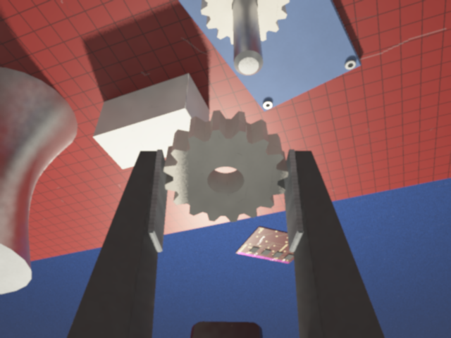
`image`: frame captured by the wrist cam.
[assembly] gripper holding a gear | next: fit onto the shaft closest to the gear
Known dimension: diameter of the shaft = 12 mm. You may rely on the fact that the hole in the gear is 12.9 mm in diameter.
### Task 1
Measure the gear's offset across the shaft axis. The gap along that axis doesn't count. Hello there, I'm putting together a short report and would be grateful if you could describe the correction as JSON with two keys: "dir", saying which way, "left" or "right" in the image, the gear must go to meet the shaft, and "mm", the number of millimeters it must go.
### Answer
{"dir": "right", "mm": 10.0}
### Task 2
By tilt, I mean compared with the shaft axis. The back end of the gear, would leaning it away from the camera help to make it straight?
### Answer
Yes
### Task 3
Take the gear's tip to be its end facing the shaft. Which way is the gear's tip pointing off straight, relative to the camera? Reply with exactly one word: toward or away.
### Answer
away
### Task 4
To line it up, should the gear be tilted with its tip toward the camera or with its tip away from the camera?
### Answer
Tilt it 9° with its tip toward the camera.
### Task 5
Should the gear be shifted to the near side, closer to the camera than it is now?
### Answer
Yes
